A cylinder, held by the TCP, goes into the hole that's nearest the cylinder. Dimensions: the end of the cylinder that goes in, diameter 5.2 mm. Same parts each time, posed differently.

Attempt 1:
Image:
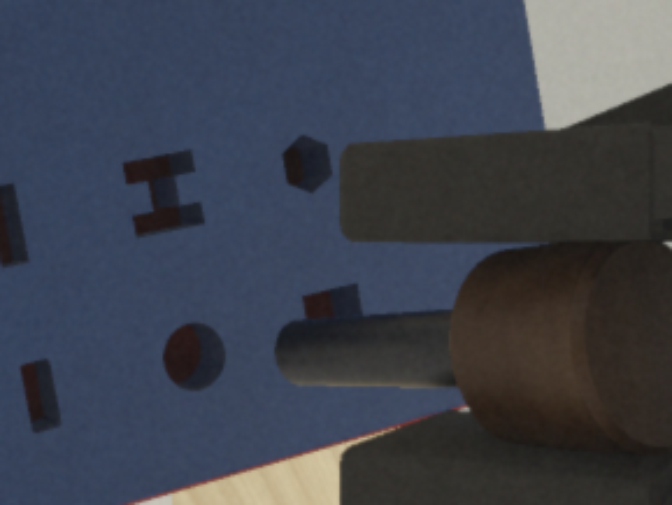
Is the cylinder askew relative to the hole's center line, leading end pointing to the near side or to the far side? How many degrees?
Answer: 7 deg to the near side
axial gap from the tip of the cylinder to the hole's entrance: 26.8 mm

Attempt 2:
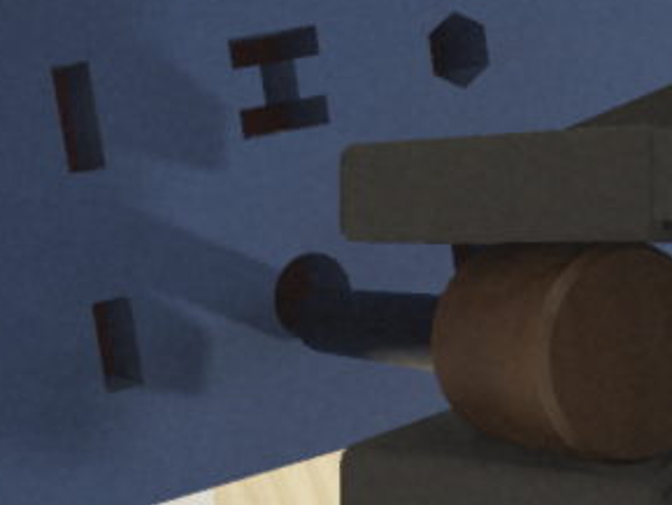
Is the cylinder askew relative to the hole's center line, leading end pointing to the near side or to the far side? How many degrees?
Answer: 1 deg to the far side
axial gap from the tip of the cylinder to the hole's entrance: 1.4 mm

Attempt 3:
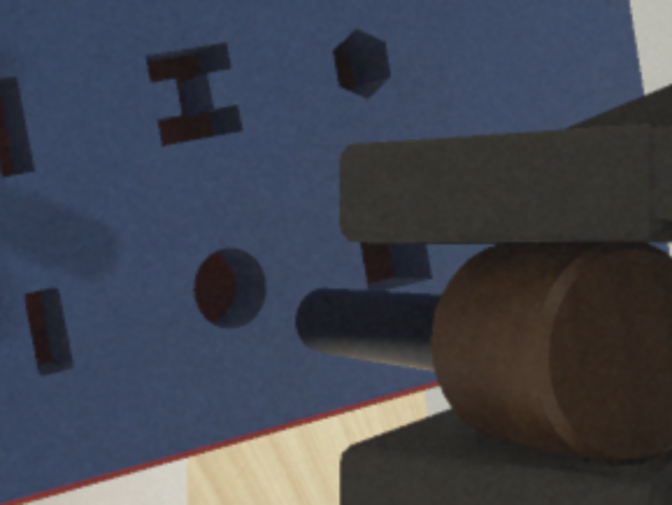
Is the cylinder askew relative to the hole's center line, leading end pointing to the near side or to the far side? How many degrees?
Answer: 0 deg
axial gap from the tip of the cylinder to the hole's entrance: 10.5 mm

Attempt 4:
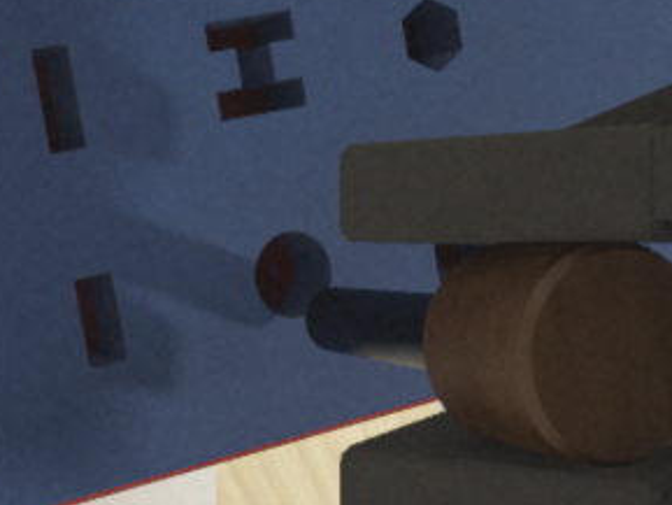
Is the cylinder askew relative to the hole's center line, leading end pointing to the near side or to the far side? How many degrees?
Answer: 4 deg to the far side
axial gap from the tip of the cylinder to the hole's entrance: 3.3 mm

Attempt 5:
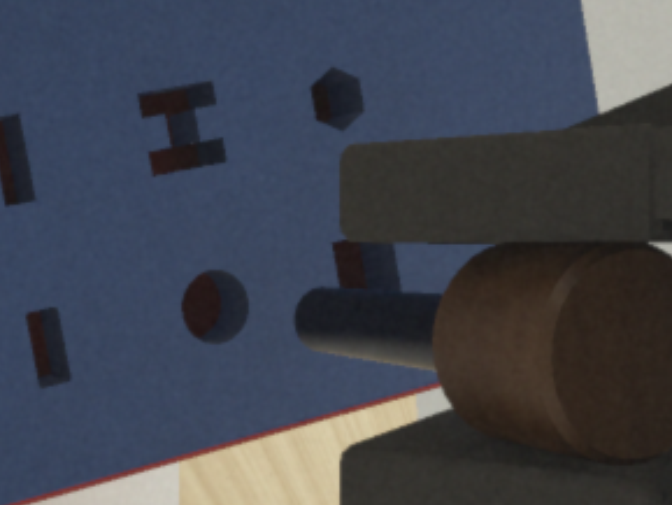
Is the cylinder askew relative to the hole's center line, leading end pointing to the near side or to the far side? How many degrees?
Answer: 0 deg
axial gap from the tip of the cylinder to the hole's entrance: 18.0 mm

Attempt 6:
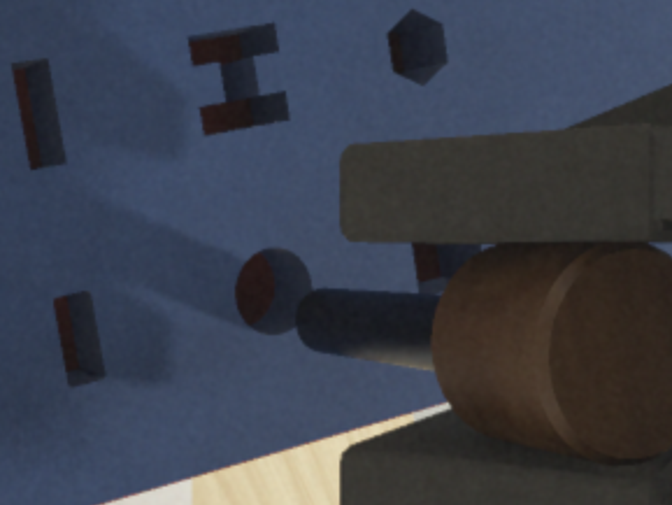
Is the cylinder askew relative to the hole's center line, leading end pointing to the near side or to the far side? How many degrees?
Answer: 1 deg to the far side
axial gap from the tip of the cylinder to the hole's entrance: 3.0 mm

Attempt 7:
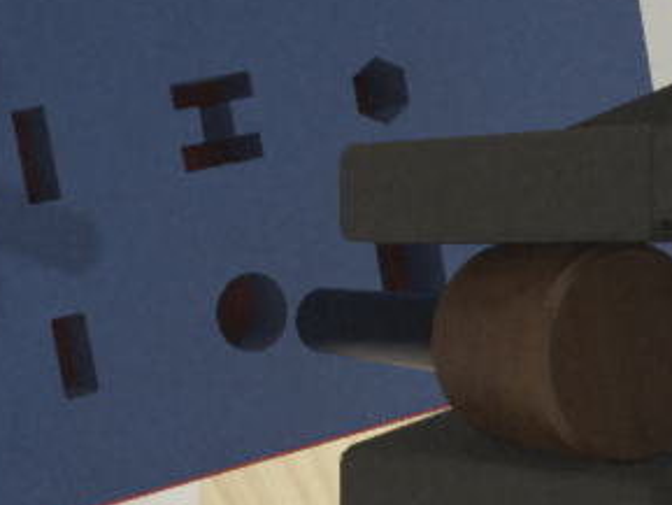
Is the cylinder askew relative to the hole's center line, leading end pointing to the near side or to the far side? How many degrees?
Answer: 0 deg
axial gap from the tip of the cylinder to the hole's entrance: 11.3 mm

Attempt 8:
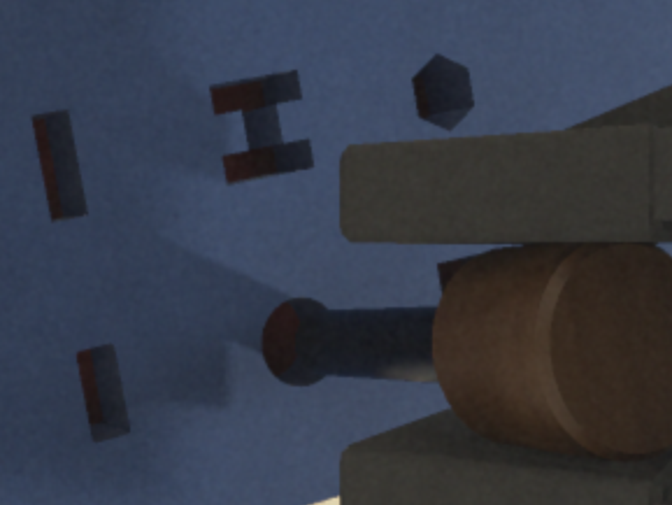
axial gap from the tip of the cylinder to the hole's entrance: 0.9 mm
